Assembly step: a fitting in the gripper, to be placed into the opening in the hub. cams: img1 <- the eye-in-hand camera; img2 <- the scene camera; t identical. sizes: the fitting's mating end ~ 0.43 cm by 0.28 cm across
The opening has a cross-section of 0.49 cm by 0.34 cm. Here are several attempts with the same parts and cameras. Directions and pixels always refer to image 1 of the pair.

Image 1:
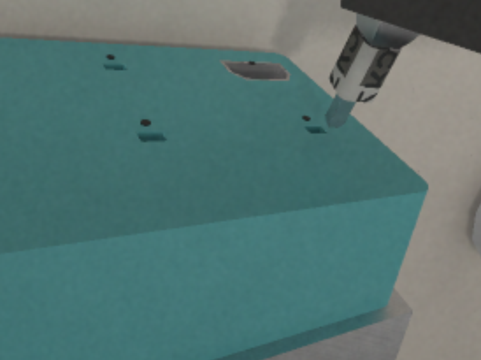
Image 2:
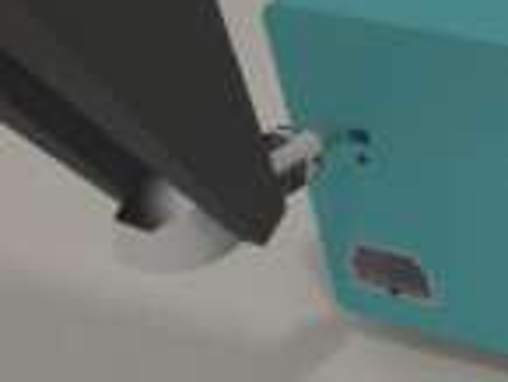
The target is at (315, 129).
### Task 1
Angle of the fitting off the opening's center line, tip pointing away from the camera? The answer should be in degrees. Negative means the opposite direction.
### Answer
10
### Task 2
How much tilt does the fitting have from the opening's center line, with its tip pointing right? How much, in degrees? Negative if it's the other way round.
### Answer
-9
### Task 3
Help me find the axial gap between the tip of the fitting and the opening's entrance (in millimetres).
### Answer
2.9 mm

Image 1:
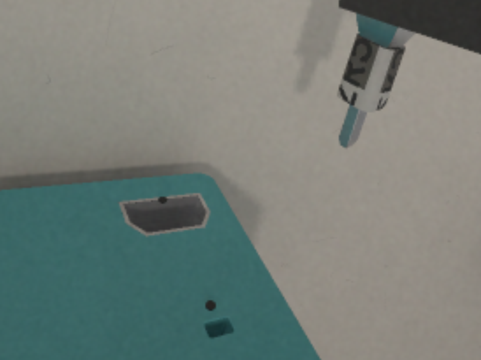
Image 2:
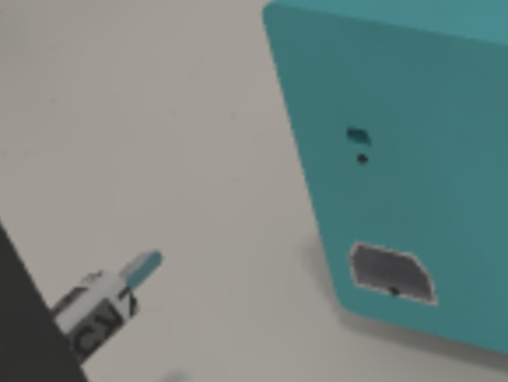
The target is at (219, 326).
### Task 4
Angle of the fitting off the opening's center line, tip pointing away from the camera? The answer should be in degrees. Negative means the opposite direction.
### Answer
-2
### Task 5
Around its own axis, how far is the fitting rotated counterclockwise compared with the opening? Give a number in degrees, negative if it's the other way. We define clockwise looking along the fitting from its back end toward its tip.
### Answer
21
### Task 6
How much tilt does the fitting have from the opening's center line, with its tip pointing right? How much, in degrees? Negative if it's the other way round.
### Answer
0
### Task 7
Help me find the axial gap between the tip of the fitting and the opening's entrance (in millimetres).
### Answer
28.0 mm

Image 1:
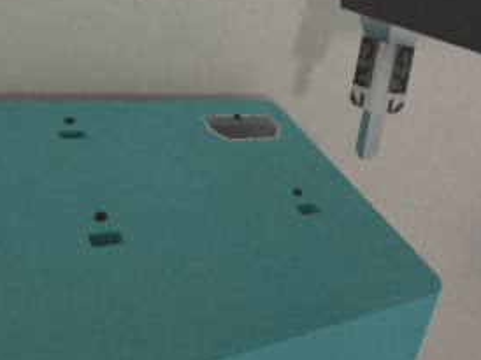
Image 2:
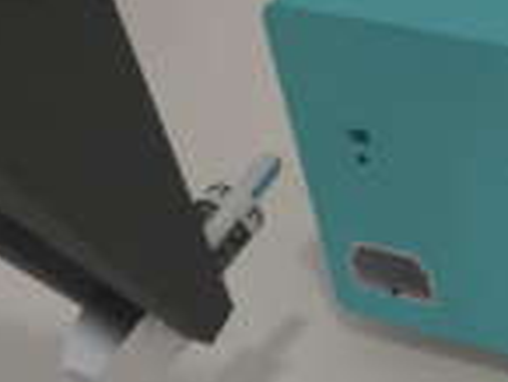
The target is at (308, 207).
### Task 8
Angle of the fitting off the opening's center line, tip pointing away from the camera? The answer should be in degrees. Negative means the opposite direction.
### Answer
-11
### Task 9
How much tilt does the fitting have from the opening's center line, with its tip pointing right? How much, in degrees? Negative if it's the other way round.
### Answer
6
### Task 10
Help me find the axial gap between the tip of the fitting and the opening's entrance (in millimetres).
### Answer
10.4 mm

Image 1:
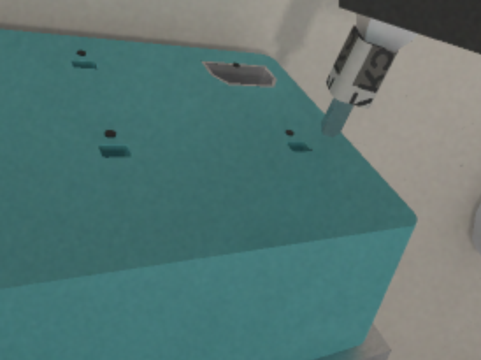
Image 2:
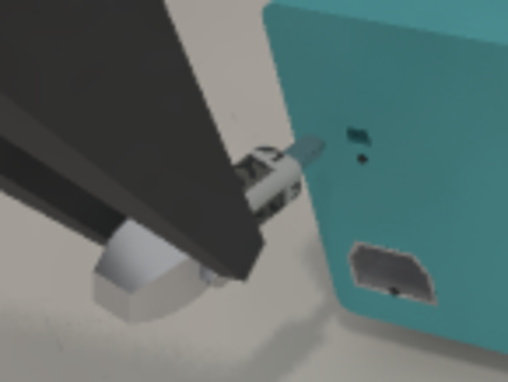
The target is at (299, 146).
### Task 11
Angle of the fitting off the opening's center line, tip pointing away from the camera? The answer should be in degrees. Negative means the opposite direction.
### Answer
1
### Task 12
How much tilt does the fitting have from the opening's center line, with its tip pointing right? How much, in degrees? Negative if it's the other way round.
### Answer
-5
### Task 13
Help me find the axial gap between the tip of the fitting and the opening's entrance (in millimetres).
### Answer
2.8 mm
